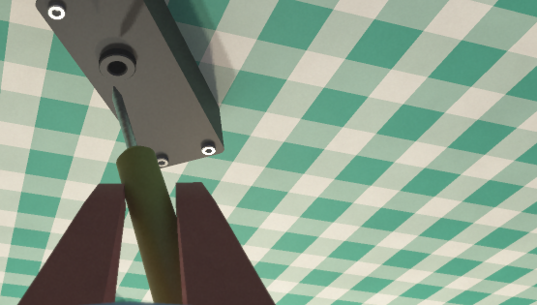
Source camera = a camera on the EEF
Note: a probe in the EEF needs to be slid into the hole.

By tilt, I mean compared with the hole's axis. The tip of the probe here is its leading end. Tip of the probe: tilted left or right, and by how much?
Left by 15°
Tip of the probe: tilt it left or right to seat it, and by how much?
Right by 15°
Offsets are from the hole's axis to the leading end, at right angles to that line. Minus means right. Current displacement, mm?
0.8 mm
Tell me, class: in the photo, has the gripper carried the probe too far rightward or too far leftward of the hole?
It has carried it too far leftward.
